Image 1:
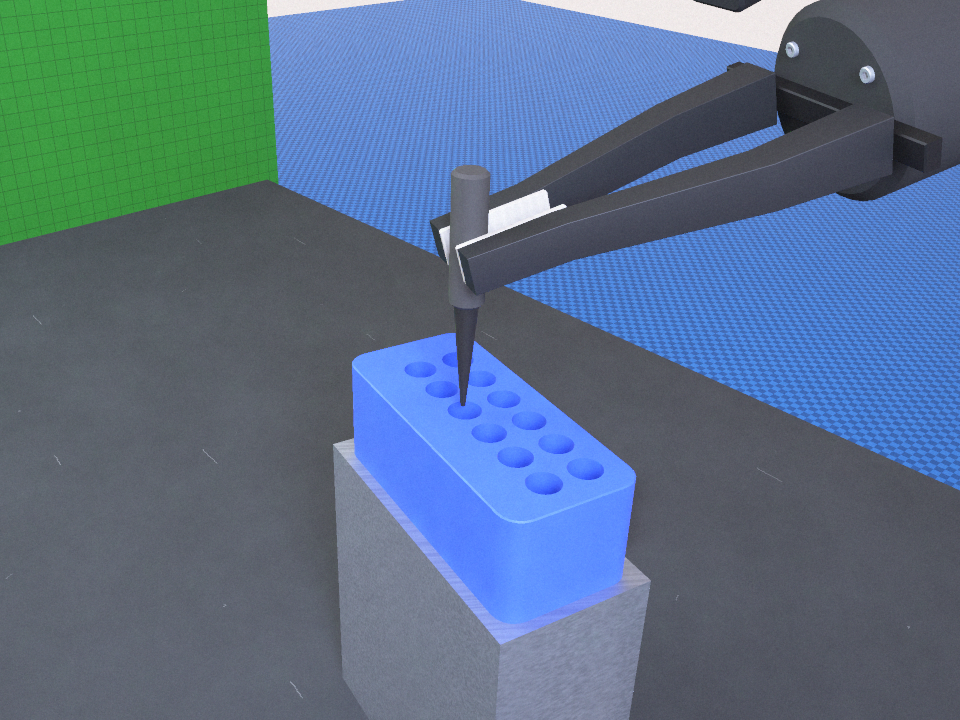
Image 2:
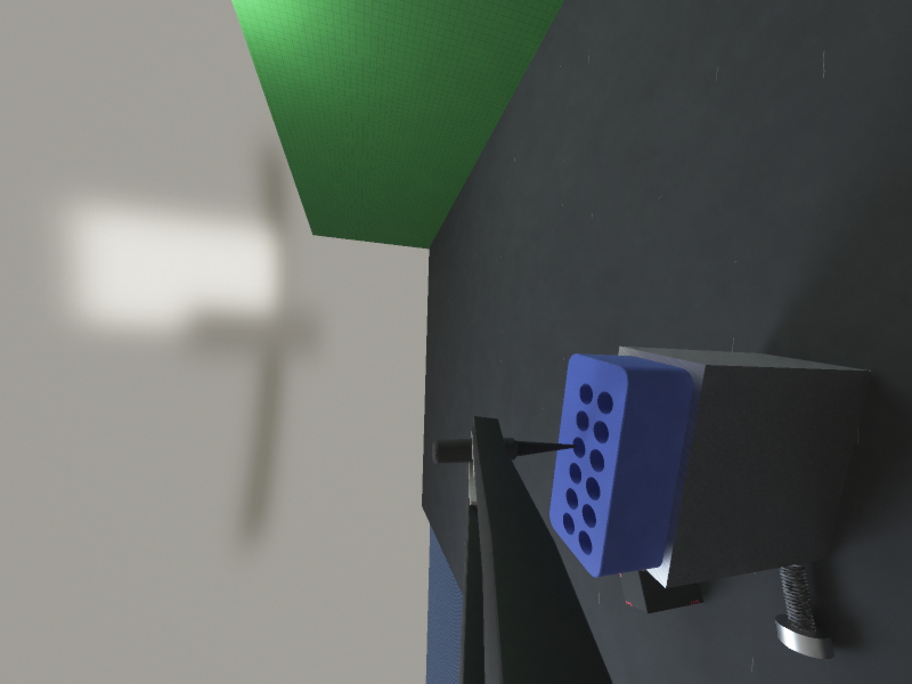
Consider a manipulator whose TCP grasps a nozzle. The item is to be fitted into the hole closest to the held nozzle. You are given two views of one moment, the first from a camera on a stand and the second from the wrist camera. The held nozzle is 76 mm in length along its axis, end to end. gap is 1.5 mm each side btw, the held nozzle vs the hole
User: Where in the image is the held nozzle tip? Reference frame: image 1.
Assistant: (462, 405)
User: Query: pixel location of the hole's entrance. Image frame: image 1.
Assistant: (464, 410)
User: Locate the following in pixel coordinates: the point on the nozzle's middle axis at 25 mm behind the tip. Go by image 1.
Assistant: (465, 333)
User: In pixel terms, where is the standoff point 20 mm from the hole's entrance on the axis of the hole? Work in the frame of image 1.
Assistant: (466, 354)
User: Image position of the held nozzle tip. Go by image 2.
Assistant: (575, 446)
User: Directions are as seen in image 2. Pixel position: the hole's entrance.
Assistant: (578, 447)
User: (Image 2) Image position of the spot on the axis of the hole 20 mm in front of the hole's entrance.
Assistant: (544, 448)
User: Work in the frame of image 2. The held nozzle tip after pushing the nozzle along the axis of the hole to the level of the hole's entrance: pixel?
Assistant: (578, 446)
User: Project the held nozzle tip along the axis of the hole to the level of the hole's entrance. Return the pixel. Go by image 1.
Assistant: (462, 409)
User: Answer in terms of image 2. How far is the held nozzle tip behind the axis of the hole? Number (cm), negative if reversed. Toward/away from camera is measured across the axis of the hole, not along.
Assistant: 0.01
